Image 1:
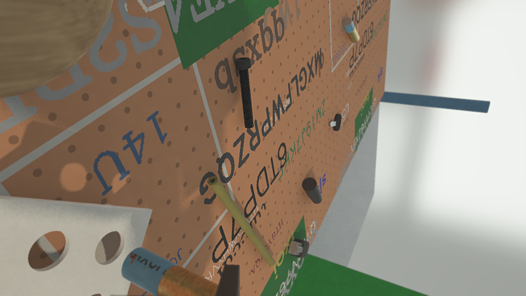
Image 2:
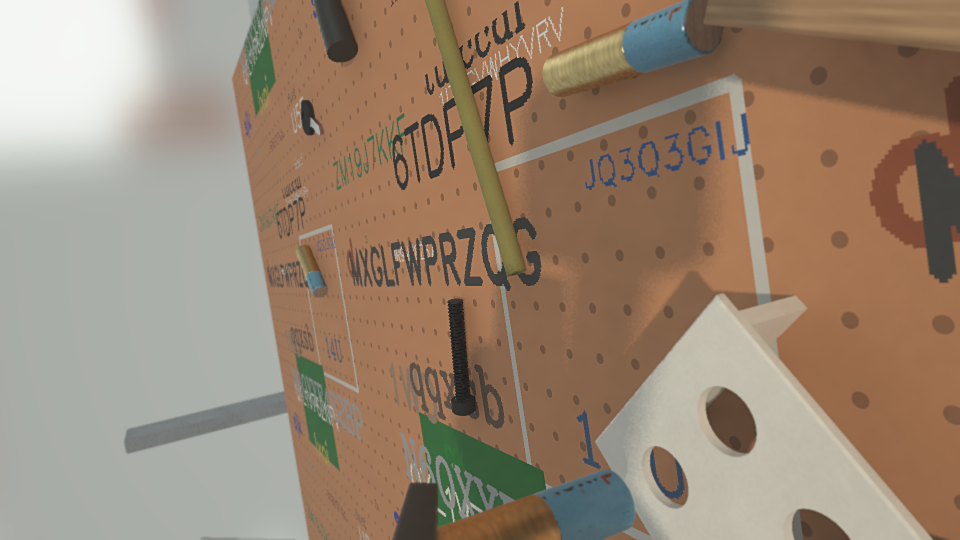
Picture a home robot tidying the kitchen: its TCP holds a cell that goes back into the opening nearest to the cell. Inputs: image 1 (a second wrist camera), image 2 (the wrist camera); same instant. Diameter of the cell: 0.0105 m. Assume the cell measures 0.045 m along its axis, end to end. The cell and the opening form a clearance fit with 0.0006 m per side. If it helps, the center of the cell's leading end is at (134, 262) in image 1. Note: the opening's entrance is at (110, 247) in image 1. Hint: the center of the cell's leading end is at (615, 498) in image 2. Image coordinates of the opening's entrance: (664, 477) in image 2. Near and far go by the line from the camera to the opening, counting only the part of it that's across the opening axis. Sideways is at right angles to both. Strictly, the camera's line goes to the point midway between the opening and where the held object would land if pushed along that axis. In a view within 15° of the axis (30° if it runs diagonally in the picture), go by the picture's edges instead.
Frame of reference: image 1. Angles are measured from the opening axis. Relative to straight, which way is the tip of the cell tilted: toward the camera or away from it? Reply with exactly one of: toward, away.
toward

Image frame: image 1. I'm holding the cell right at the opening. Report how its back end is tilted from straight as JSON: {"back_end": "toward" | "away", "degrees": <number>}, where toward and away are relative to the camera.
{"back_end": "away", "degrees": 2}

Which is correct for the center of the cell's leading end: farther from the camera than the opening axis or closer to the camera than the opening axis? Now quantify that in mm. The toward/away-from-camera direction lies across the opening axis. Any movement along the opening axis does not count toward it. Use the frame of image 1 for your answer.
0.0 mm
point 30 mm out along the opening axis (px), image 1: (176, 279)
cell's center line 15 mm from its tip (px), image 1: (168, 281)
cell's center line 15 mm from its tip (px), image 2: (546, 525)
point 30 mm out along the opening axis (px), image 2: (530, 533)
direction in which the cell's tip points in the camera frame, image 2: [0.88, -0.12, 0.46]
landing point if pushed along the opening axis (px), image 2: (667, 476)
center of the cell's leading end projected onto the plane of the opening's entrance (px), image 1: (108, 250)

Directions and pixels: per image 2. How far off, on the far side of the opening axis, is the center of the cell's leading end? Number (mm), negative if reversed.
-0.9

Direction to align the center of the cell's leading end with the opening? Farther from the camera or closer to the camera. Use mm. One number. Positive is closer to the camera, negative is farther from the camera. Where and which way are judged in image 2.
-0.9

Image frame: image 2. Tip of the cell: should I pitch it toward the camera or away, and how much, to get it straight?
Toward, 2°

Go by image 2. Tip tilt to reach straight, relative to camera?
2° toward the camera.
